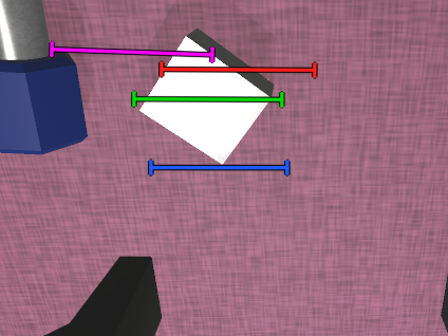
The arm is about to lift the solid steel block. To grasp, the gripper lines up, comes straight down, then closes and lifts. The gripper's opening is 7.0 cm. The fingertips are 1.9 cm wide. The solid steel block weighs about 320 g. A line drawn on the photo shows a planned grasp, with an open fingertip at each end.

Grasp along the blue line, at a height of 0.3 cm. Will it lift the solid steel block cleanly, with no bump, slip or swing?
No.
